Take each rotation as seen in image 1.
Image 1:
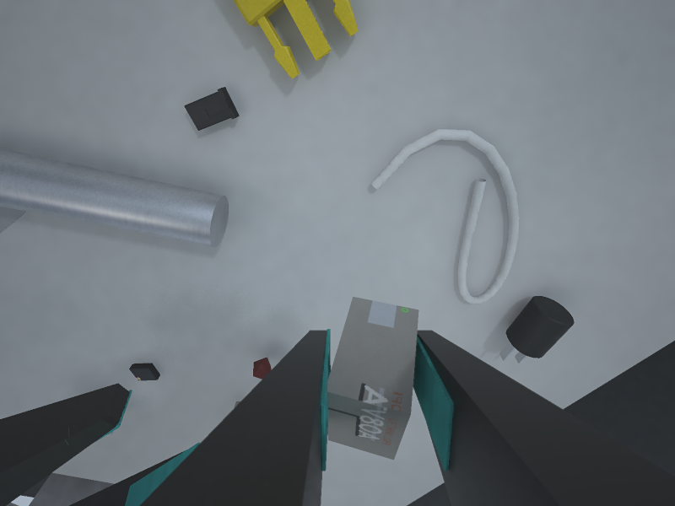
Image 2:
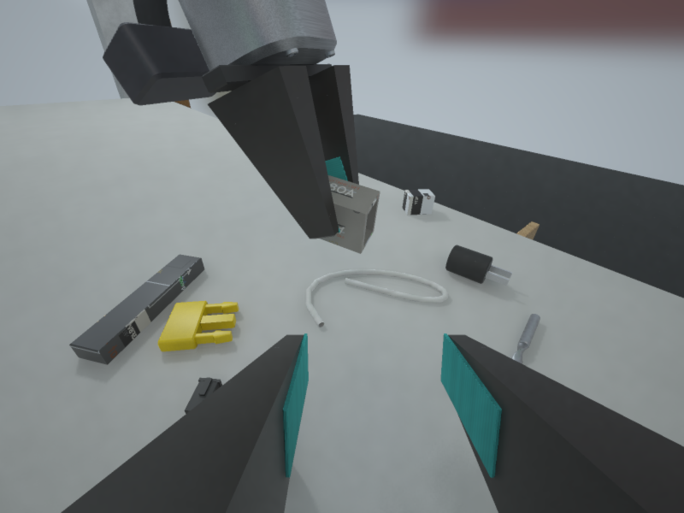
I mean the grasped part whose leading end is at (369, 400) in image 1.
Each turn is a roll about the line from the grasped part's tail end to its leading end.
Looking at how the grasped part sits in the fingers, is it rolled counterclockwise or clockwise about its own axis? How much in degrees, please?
clockwise, 15 deg
